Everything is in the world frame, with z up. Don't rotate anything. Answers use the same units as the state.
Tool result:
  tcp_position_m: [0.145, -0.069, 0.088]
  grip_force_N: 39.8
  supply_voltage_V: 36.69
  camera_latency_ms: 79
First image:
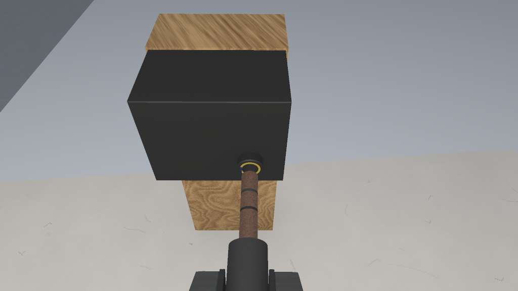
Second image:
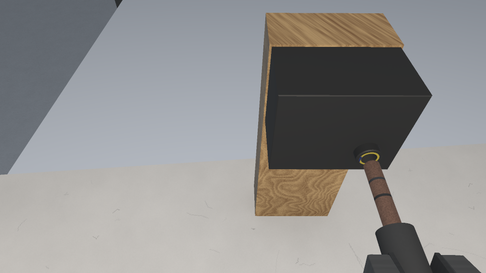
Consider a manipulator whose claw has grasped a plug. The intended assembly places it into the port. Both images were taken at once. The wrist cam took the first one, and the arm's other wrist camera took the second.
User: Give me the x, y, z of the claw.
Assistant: [0.145, -0.069, 0.088]
